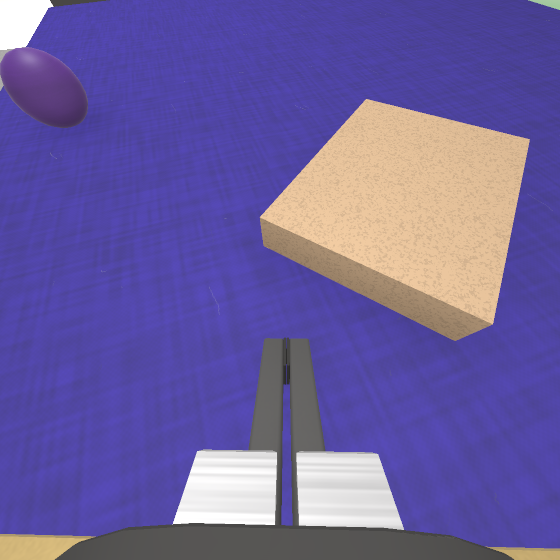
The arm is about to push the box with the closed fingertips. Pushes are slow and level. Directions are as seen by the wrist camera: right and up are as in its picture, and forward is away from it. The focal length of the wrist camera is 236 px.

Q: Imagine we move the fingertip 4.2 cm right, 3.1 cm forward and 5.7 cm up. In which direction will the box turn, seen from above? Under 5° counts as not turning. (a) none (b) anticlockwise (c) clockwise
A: a
